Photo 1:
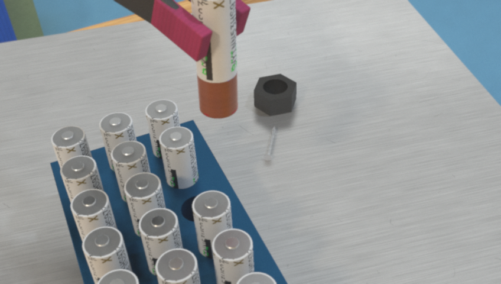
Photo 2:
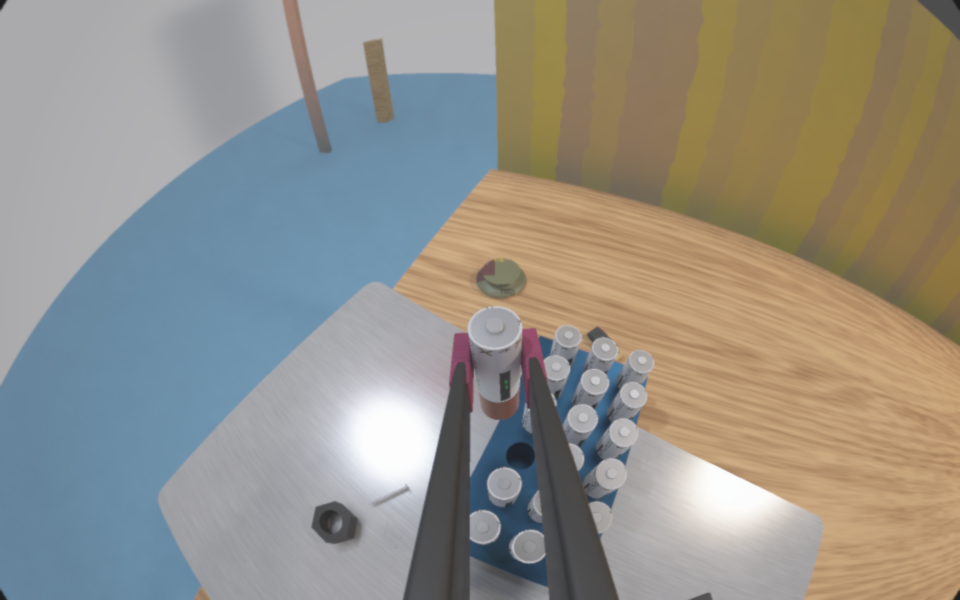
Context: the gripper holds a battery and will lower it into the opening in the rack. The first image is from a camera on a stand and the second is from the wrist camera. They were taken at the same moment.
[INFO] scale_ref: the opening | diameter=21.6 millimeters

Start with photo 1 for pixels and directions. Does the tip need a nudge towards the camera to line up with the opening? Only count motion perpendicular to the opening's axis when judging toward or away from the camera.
yes

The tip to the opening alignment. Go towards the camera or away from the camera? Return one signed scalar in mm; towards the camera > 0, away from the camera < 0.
3

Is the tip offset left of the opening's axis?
no

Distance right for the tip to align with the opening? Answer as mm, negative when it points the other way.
-19
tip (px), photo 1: (218, 107)
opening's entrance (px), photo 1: (198, 208)
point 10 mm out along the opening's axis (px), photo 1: (196, 197)
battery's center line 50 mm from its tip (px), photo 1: (214, 26)
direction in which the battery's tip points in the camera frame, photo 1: [0.01, 0.75, 0.67]
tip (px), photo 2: (499, 403)
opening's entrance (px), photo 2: (520, 455)
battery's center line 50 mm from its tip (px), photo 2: (496, 354)
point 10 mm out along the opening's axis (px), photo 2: (521, 452)
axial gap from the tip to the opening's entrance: 76 mm
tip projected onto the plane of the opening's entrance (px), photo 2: (498, 443)
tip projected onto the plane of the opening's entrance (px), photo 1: (227, 201)
